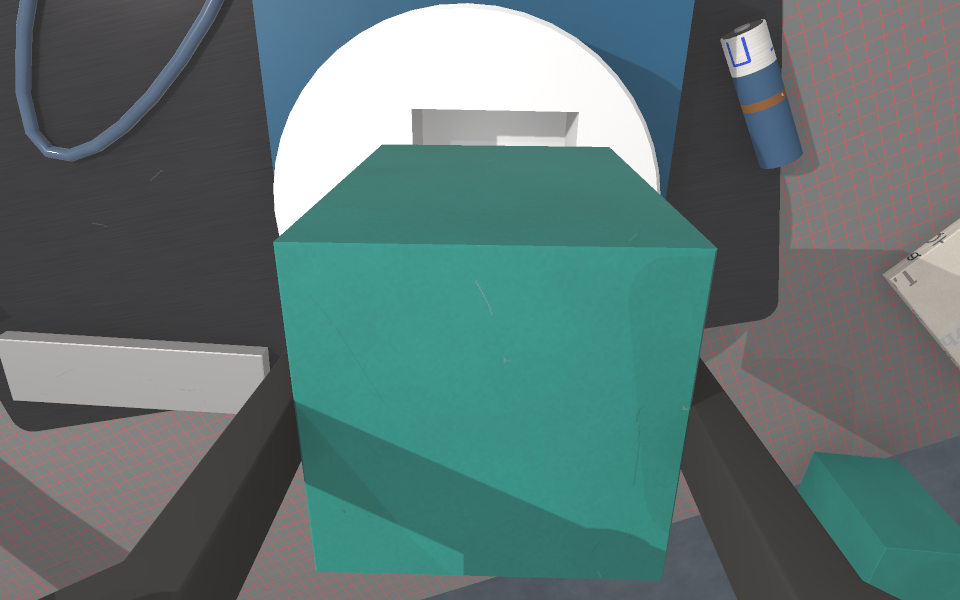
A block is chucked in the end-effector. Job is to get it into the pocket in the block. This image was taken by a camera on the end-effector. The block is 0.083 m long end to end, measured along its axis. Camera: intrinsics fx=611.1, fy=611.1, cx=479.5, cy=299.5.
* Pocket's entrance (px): [493, 192]
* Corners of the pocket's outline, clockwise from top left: [411, 108], [578, 112], [566, 268], [415, 264]
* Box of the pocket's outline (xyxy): [411, 108, 578, 268]
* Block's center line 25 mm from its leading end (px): [492, 287]
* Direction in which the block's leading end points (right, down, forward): [0.03, -0.39, 0.92]
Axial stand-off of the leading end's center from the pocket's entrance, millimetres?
Unclear when looking along the axis: about 62 to 88 mm. A look from the side would settle it.
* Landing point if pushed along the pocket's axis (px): [493, 183]
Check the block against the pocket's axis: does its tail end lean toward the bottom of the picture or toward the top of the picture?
Up
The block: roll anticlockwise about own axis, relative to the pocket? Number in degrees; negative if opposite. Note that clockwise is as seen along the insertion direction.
0.6
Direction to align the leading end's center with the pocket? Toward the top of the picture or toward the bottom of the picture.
Down
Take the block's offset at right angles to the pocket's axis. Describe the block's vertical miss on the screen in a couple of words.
Too far up
